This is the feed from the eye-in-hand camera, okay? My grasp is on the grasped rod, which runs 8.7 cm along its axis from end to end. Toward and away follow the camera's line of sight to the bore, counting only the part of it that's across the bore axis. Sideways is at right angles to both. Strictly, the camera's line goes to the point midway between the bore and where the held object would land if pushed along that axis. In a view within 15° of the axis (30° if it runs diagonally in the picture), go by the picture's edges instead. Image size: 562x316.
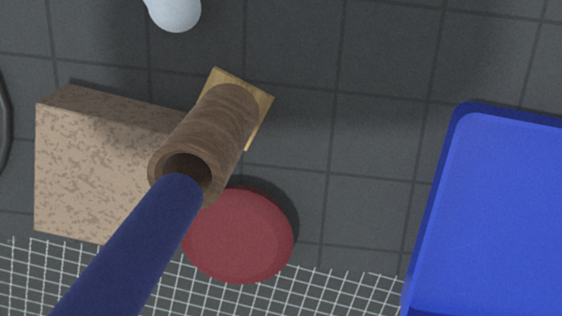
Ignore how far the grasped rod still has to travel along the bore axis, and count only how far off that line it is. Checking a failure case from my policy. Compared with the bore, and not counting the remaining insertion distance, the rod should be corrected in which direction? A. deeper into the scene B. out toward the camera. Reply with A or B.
B

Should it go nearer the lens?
Yes

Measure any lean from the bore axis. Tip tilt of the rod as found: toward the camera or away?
As found, the tip is tilted 2.4° away from the camera.

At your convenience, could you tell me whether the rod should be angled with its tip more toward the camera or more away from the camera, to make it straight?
Toward

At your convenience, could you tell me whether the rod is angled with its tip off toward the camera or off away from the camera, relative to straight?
Away
